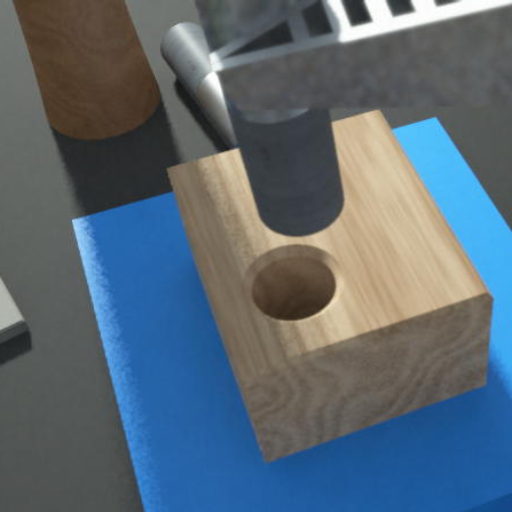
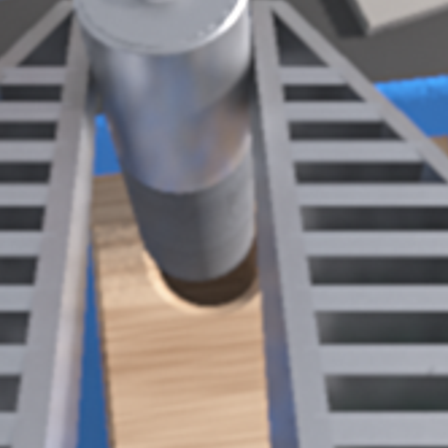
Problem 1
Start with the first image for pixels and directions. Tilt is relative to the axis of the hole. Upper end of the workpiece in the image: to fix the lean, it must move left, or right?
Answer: right

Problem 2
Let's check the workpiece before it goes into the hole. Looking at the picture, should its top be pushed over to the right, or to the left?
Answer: Right

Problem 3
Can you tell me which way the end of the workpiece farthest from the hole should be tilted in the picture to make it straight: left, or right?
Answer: Right

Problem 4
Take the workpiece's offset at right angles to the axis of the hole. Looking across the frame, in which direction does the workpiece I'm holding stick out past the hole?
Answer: To the right.

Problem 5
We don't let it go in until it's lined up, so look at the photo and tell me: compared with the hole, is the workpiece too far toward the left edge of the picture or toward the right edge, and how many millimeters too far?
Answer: Toward the right edge, 4.5 mm

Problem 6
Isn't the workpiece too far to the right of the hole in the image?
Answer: Yes

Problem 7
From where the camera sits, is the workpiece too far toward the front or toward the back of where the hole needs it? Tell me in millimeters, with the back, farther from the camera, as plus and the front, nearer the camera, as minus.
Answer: -2.5 mm

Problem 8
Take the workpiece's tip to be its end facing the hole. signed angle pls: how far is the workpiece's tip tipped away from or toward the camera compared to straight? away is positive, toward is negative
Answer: +5°
